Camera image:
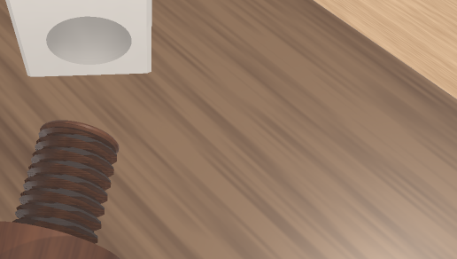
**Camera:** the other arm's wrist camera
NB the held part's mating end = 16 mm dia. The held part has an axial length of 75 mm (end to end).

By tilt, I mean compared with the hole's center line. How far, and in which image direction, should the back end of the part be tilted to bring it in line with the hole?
13° to the right
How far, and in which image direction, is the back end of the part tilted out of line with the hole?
13° to the left
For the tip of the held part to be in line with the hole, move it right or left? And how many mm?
Right, 1 mm
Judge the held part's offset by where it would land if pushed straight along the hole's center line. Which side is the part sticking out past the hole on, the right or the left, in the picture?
left
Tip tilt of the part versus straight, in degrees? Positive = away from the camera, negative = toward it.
-5°
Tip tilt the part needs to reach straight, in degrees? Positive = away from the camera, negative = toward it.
+5°
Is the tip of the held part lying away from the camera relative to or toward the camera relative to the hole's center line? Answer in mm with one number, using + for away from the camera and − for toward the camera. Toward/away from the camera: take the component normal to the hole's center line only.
+3
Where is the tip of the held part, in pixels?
[80, 137]
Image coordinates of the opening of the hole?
[88, 41]
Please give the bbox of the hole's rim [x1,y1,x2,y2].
[46, 16, 131, 64]
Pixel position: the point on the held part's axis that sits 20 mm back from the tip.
[52, 241]
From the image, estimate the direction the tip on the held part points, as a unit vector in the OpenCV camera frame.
[0.23, -0.85, 0.48]
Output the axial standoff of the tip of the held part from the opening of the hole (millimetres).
20 mm
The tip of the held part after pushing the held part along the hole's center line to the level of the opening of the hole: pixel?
[81, 48]
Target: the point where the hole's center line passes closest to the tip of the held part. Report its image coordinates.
[87, 131]
